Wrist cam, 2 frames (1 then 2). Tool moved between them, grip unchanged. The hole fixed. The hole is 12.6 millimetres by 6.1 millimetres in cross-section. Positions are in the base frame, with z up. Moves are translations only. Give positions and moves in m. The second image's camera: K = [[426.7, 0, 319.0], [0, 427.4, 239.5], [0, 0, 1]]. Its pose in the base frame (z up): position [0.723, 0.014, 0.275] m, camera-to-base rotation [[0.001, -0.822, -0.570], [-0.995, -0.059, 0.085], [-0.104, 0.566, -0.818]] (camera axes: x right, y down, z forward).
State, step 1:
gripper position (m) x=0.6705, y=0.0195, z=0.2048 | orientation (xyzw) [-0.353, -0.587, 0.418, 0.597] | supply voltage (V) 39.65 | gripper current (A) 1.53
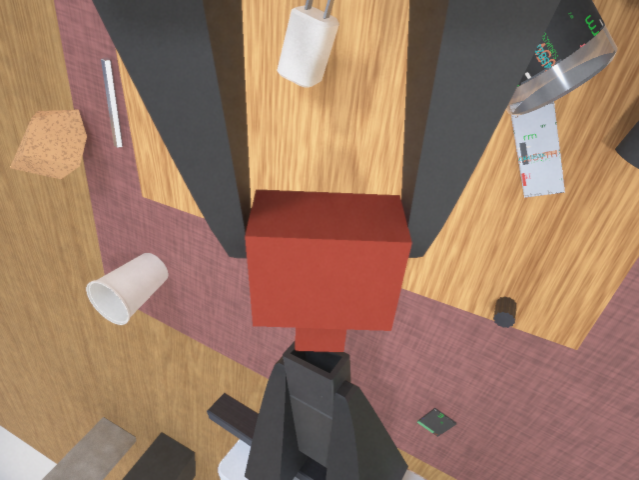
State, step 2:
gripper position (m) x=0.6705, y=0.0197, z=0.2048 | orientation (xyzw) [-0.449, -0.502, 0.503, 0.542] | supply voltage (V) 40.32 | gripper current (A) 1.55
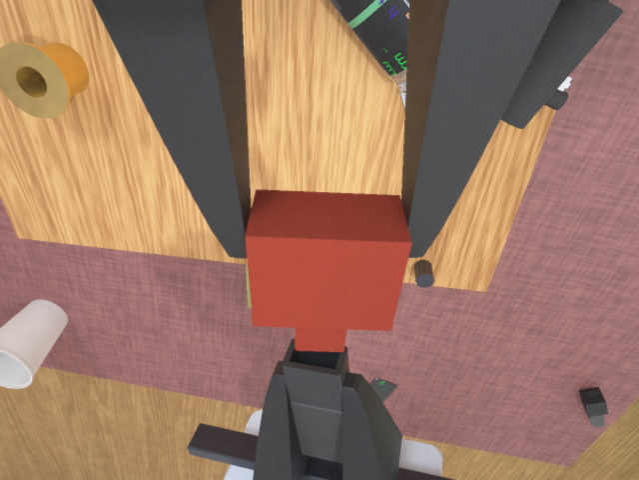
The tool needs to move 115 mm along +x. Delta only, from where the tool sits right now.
x=0.1150, y=0.0000, z=0.0000
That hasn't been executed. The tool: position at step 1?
x=0.6705, y=0.0195, z=0.2048
